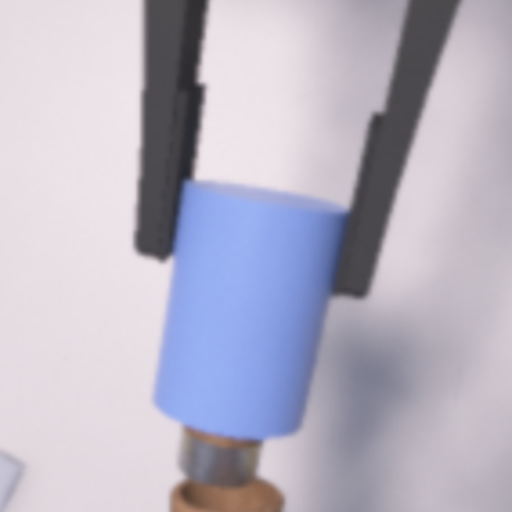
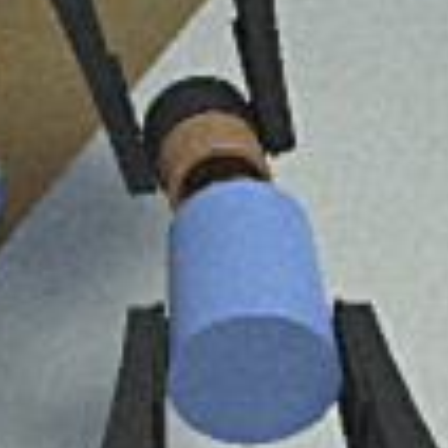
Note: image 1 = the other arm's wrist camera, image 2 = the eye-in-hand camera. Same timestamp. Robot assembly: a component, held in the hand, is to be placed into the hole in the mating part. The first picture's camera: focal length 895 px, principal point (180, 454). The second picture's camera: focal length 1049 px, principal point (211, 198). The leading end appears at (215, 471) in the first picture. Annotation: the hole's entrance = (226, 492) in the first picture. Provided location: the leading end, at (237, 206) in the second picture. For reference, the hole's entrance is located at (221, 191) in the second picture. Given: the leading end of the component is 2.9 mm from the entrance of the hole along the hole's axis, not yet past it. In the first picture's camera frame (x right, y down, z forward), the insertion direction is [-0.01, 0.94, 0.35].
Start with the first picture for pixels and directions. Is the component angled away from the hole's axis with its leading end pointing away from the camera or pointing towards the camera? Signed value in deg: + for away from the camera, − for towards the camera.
1
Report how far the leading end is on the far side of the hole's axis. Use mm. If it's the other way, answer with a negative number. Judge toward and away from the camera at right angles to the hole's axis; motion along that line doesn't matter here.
1.8
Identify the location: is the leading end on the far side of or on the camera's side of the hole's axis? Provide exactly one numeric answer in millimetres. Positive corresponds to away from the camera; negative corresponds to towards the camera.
1.8
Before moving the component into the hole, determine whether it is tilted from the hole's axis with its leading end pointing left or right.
left
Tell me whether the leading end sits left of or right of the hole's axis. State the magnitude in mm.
1.9 mm left
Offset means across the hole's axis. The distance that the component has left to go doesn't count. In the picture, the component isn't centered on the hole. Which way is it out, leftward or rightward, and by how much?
Leftward, 1.9 mm
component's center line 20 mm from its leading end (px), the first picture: (237, 354)
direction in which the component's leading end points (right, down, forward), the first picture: [-0.16, 0.92, 0.37]
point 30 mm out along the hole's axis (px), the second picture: (259, 296)
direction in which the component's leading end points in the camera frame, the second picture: [-0.03, -0.54, 0.84]
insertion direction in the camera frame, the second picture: [-0.18, -0.53, 0.83]
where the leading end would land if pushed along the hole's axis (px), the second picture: (233, 197)
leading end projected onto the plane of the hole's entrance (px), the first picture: (215, 488)
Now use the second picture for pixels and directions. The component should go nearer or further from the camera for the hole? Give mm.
Nearer, 2.1 mm.
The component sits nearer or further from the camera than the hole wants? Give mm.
Further, 2.1 mm.
